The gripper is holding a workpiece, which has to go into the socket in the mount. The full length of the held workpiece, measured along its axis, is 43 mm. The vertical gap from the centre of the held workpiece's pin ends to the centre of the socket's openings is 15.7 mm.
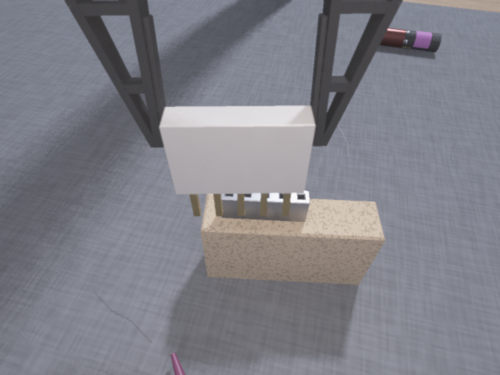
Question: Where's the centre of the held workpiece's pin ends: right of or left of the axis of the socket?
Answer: Left
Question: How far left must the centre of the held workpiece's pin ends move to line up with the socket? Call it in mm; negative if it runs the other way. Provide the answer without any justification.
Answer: -9.1
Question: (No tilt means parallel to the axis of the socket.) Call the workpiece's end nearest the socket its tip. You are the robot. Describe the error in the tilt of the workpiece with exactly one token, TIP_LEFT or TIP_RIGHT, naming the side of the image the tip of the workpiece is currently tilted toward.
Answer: TIP_RIGHT
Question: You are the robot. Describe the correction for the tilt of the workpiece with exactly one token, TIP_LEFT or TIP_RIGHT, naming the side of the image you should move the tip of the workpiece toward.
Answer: TIP_LEFT
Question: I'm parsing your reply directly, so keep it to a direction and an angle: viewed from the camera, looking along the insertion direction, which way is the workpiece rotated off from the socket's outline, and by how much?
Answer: counterclockwise 2.9°
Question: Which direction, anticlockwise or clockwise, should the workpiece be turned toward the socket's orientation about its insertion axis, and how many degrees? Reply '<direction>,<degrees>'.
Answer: clockwise,2.9
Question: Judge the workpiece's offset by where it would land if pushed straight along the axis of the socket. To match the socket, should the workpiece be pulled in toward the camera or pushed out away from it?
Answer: Pushed out
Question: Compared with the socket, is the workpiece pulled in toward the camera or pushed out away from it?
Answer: Pulled in
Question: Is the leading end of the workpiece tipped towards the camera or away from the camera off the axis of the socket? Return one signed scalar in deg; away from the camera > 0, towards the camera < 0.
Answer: -1.1
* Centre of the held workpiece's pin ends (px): [241, 213]
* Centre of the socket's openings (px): [265, 194]
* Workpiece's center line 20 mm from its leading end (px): [239, 175]
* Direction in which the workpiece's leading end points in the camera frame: [0.01, 0.67, 0.74]
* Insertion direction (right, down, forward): [-0.02, 0.66, 0.75]
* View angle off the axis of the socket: 40.1 degrees
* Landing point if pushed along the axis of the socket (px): [241, 237]
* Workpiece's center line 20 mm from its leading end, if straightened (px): [241, 176]
